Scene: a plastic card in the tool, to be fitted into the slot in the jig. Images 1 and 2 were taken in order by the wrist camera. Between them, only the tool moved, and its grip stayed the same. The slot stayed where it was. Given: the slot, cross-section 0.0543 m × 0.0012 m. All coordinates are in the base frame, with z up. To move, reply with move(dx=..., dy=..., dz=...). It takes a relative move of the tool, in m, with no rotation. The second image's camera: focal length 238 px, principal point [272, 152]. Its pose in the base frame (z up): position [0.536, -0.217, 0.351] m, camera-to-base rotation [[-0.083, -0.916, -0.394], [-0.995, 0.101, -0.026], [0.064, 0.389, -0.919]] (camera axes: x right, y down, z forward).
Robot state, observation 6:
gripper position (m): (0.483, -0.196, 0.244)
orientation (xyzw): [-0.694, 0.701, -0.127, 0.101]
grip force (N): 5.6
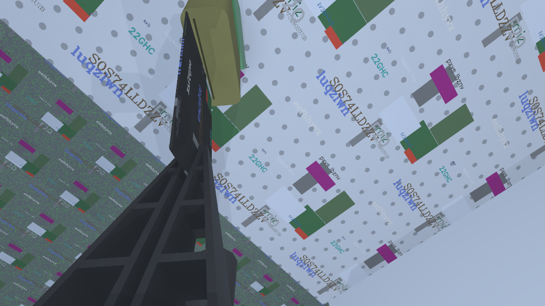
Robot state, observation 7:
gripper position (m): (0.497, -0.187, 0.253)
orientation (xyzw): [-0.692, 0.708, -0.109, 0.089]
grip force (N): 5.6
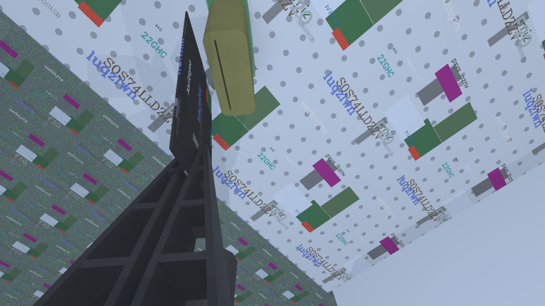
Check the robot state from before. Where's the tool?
(0.497, -0.187, 0.253)
